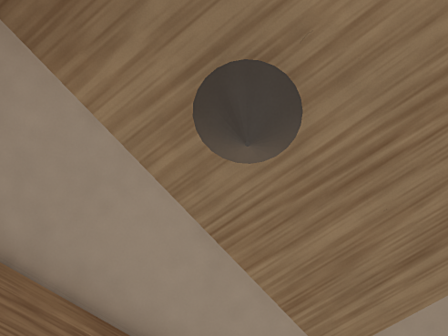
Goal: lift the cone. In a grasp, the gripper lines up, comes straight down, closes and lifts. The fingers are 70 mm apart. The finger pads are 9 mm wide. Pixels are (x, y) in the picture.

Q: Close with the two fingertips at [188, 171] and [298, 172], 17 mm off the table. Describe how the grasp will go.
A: The fingers miss it, and close on air.
